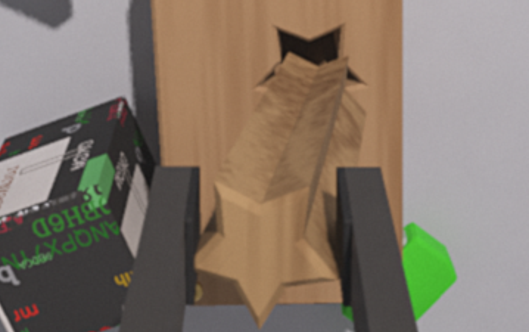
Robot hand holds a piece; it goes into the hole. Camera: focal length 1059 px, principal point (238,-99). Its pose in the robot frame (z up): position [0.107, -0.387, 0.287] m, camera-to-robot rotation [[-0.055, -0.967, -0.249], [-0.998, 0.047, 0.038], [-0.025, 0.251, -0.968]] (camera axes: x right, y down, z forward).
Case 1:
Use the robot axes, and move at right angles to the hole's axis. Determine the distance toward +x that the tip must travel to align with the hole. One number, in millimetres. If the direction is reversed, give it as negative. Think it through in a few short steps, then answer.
Move to the right ≈ -1.4 mm, along [0.06, -1.00, 0.00]
Move further from the camera ≈ -1.7 mm, along [-1.00, -0.06, 0.00]
x: -1.4 × 0.06 + -1.7 × -1.0 = 1.6 mm
=> 1.6

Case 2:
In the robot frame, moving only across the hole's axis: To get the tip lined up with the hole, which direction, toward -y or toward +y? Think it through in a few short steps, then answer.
Move to the right ≈ -1.4 mm, along [0.06, -1.00, 0.00]
Move further from the camera ≈ -1.7 mm, along [-1.00, -0.06, 0.00]
y: -1.4 × -1.0 + -1.7 × -0.06 = 1.5 mm
=> +y

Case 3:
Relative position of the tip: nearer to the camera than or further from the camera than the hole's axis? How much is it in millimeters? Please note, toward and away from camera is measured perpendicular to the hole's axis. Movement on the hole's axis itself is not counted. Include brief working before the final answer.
Tip at (318,93), hole at (310,70)
Gap along the axis ≈ 8.7 mm
Pushed straight in, it lands at (316,77)
Its miss has a component of 7.0 px further from the camera
Scale that way ≈ 4.1 px/mm
Offset = 7.0 / 4.1 = 1.7 mm
=> Further, 1.7 mm

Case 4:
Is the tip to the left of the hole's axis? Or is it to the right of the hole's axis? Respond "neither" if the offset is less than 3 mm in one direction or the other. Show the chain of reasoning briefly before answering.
Tip at (318,93), hole at (310,70)
Gap along the axis ≈ 8.7 mm
Pushed straight in, it lands at (316,77)
Its miss has a component of 6.0 px to the right
Scale that way ≈ 4.42 px/mm
Offset = 6.0 / 4.42 = 1.4 mm
=> neither

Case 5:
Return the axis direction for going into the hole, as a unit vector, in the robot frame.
[0.00, 0.00, -1.00]

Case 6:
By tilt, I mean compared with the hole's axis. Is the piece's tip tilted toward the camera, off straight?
No.

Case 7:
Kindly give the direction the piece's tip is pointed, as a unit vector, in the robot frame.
[-0.21, -0.12, -0.97]

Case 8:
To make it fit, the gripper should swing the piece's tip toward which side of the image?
Left

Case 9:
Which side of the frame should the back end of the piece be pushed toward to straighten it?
Right

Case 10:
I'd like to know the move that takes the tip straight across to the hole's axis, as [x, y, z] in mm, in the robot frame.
[1.6, 1.5, 0.0]
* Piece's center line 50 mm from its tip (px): (293,159)
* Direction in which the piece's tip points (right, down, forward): [0.16, -0.05, 0.99]
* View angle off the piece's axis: 14 degrees
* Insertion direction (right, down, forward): [0.02, -0.25, 0.97]
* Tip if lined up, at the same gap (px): (311,86)
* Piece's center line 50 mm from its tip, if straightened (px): (332,216)
